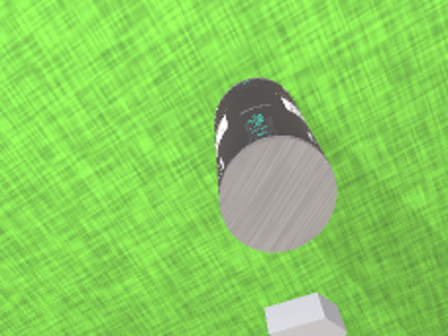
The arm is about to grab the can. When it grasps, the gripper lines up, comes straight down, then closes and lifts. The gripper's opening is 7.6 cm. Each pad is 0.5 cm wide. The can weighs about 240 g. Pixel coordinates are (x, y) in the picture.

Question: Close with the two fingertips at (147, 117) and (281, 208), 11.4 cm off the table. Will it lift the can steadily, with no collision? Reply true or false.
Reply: false
